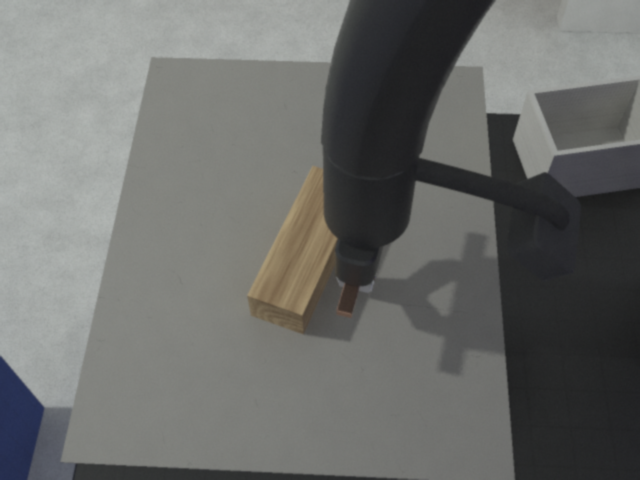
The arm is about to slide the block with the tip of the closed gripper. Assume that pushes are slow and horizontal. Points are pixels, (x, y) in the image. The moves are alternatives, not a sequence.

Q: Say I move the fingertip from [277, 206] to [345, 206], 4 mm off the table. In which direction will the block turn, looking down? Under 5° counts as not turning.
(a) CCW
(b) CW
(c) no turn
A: b

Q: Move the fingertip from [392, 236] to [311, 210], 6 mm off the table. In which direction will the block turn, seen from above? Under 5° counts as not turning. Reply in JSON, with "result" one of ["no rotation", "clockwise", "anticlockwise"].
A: {"result": "anticlockwise"}

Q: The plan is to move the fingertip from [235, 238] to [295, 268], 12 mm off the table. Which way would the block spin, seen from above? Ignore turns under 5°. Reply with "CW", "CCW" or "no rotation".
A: CCW

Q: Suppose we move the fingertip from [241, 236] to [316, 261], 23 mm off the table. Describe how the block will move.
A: It slides, and turns counterclockwise by about 30° (seen from above).

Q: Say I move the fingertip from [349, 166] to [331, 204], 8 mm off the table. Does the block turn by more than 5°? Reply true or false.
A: false

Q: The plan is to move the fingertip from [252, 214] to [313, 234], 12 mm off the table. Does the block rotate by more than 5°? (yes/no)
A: yes

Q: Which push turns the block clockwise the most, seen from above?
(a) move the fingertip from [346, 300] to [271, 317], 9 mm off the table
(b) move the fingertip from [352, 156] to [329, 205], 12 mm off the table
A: (a)

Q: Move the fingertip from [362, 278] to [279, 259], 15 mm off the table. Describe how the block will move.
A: It slides, and turns clockwise by about 30° (seen from above).

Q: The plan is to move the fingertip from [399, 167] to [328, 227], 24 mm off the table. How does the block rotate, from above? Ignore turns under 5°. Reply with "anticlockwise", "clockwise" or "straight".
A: anticlockwise

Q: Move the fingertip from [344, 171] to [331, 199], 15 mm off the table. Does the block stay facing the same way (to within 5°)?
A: Yes.

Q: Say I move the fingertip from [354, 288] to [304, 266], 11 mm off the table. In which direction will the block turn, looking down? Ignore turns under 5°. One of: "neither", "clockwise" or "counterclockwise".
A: clockwise

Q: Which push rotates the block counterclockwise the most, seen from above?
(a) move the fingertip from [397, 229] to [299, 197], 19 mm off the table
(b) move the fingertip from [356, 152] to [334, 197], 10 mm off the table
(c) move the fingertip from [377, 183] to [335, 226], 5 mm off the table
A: (a)
